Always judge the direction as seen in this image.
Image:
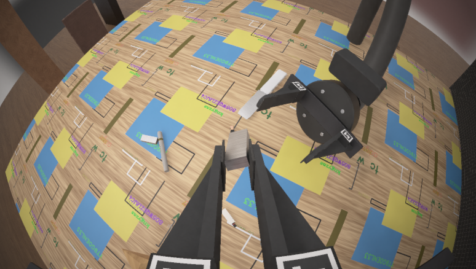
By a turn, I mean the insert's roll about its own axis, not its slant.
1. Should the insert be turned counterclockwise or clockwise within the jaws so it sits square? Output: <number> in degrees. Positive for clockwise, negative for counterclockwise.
16
